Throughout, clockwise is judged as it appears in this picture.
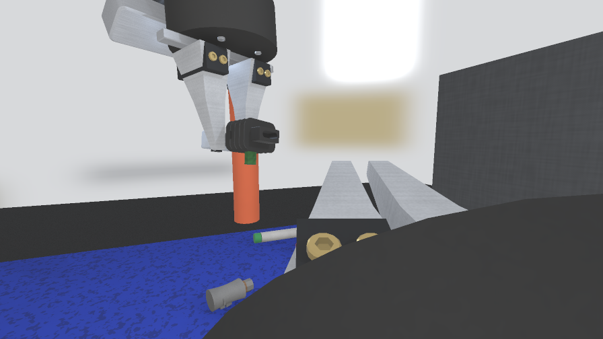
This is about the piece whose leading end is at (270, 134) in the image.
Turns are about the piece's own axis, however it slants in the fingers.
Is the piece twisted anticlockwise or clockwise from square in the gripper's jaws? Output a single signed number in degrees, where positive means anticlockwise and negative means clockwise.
-8
